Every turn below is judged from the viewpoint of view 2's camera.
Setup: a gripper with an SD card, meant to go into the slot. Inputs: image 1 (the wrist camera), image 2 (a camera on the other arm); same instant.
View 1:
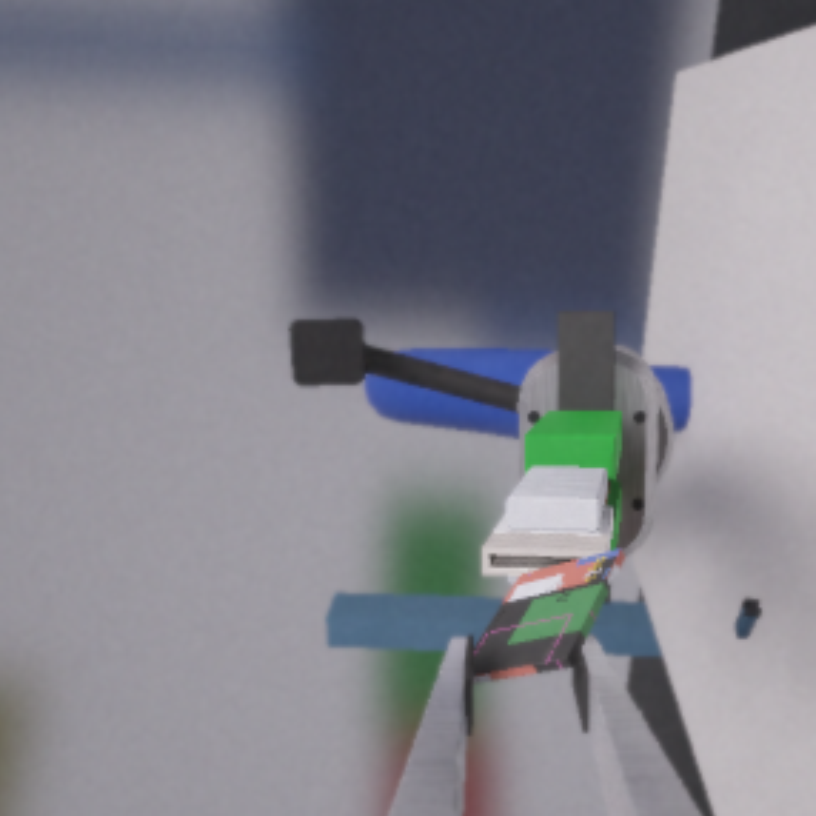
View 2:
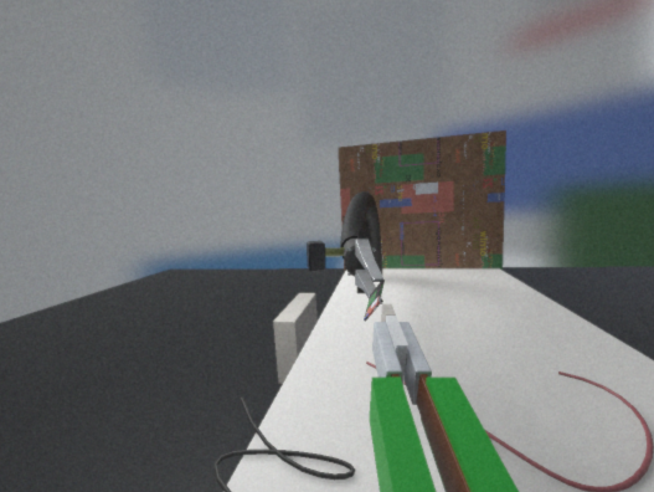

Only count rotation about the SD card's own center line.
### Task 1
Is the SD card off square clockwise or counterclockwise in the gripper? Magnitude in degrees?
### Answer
31 deg clockwise
